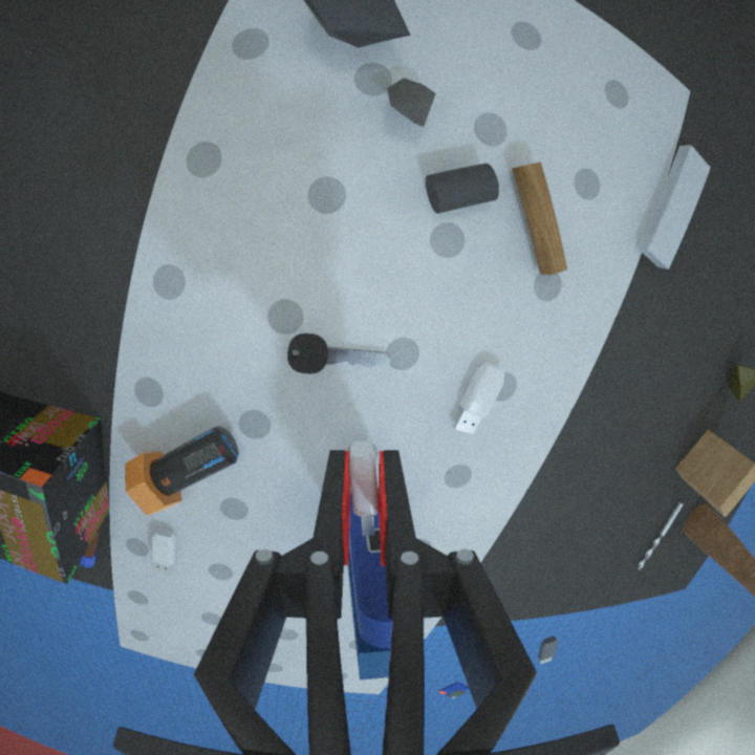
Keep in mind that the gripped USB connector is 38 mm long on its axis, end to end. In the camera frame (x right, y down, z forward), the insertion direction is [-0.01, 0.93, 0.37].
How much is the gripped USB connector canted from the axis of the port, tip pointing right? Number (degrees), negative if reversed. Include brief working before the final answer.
Tip at (368, 526)
30 mm back along its center line: (362, 467)
If it were straight, that would be at (368, 466)
The difference has a component of 5.6 px left
At about 2.67 px/mm, that's 5.6 / 2.67 = 2.1 mm
Its back end leans asin(2.1 / 30) = 4° that way, so its tip points right
So: +4
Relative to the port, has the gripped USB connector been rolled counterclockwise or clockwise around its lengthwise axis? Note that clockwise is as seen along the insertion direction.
Clockwise
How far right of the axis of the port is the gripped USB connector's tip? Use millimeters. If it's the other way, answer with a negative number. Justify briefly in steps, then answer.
Tip at (368, 526), port at (375, 540)
Gap along the axis ≈ 9.4 mm
Pushed straight in, it lands at (368, 542)
Its miss has a component of 6.7 px left
Scale that way ≈ 2.35 px/mm
Offset = 6.7 / 2.35 = 2.9 mm
So: -2.9
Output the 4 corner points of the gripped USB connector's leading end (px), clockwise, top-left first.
(363, 517), (373, 516), (374, 535), (363, 536)
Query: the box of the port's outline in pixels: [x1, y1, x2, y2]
[367, 529, 383, 550]
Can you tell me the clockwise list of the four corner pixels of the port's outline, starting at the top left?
(367, 530), (379, 529), (383, 549), (370, 550)
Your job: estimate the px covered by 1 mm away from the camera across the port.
1.6
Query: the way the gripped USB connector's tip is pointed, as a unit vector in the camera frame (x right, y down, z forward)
[0.06, 0.92, 0.38]
